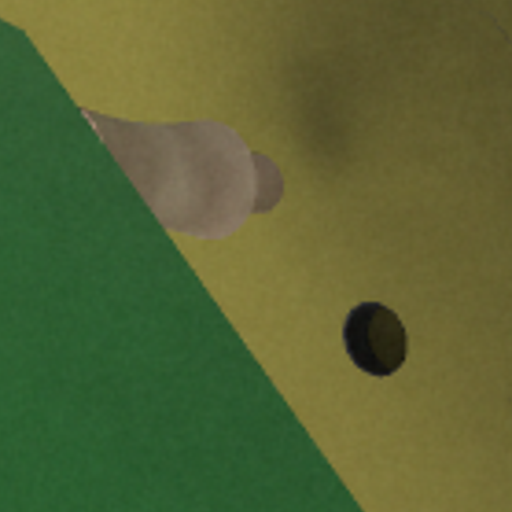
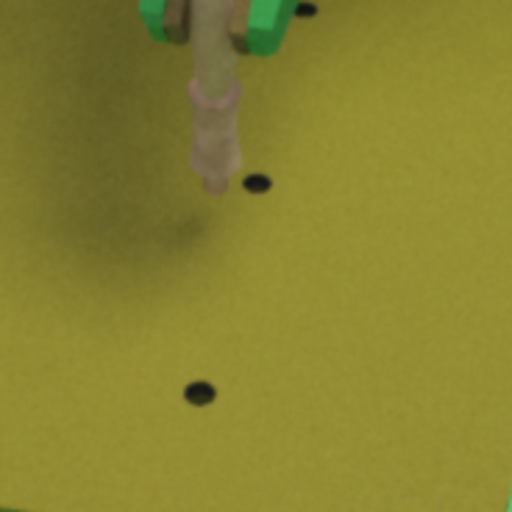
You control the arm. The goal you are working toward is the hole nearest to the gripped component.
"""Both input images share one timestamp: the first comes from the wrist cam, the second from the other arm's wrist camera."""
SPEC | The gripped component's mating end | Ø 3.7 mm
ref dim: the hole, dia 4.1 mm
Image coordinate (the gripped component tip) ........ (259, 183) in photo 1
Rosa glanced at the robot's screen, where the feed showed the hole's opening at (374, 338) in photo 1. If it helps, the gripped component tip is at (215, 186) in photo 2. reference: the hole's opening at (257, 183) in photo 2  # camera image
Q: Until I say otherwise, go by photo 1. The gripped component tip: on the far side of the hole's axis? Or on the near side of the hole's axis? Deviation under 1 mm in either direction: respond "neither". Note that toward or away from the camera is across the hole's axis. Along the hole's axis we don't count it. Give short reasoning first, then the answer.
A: Photo 1: leading end at (259, 183), hole at (374, 338)
Photo 2: leading end at (215, 186), hole at (257, 183)
Let g be the gap along the axis, d the offset away from photo 1's camera, and s the offset downward in photo 1
s ≈ -9.2 mm
In photo 1 it looks 5.3 mm out along the axis: 0.51 g + 0.86 d + 0.07 s = 5.3
In photo 2 it looks -0.5 mm out along the axis: 0.71 g - 0.57 d + 0.41 s = -0.5
Solving: g = 6.9 mm, d = 2.8 mm
Final answer: Far side
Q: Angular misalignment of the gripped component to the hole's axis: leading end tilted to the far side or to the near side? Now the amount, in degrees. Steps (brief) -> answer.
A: Leading end at (259, 183)
10 mm back along its center line: (157, 174)
If it were straight, that would be at (161, 177)
The difference has a component of 3.8 px to the far side
At about 13.8 px/mm, that's 3.8 / 13.8 = 0.3 mm
Its back end leans asin(0.3 / 10) = 2° that way, so its leading end points to the near side
Final answer: 2° to the near side
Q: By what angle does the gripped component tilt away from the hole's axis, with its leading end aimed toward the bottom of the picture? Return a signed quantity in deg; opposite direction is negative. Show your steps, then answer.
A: Leading end at (259, 183)
10 mm back along its center line: (157, 174)
If it were straight, that would be at (161, 177)
The difference has a component of 3.2 px toward the top of the picture
At about 17.52 px/mm, that's 3.2 / 17.52 = 0.2 mm
Its back end leans asin(0.2 / 10) = 1° that way, so its leading end points toward the bottom of the picture
Final answer: 1
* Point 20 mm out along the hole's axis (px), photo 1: (178, 347)
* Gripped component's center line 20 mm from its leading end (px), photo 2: (214, 81)
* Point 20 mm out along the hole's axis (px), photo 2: (258, 79)
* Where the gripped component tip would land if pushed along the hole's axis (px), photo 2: (216, 220)
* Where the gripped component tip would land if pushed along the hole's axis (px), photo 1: (320, 187)
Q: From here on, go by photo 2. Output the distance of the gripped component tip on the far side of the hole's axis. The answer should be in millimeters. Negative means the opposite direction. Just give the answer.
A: -7.6
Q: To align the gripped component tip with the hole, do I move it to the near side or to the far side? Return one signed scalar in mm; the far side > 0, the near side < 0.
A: 7.6
